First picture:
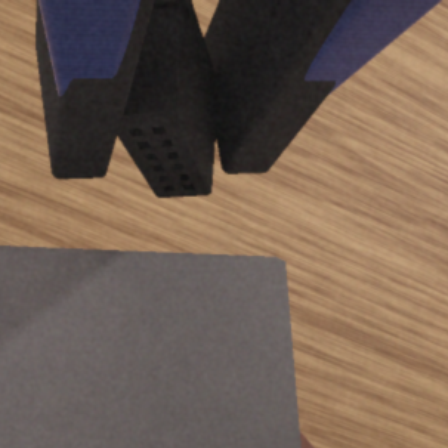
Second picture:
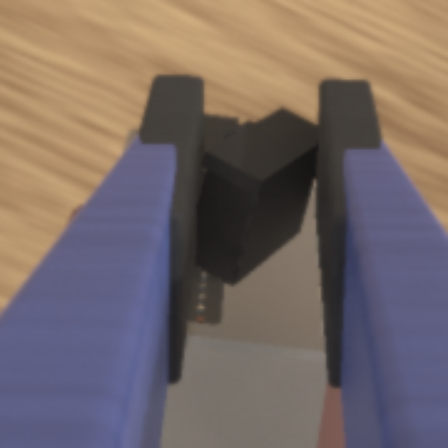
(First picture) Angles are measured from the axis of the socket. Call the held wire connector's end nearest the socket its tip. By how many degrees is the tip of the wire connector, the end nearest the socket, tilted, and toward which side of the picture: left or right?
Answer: 7° to the left
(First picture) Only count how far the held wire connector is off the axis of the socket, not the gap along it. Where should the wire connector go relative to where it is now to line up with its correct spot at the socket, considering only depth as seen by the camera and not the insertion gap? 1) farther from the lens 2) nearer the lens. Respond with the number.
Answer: 1
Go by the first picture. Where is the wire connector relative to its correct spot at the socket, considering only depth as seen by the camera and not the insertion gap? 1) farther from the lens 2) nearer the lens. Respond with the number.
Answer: 2
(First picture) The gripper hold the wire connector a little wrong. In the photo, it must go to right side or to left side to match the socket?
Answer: Left side
